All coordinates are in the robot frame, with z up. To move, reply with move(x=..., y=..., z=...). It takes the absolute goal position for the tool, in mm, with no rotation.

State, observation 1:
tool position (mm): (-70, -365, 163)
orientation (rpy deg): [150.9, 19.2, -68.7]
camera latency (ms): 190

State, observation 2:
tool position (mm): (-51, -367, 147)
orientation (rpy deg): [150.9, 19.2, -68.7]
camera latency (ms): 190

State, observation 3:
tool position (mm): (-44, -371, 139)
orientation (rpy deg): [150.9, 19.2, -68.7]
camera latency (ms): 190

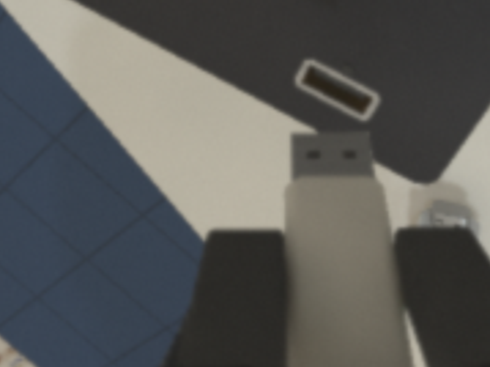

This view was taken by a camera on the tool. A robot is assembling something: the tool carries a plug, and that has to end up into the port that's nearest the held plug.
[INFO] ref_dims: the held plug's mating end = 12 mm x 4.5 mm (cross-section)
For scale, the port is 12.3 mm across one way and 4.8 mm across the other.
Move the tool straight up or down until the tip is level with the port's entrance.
move(x=-44, y=-371, z=123)
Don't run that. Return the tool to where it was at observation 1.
move(x=-70, y=-365, z=163)
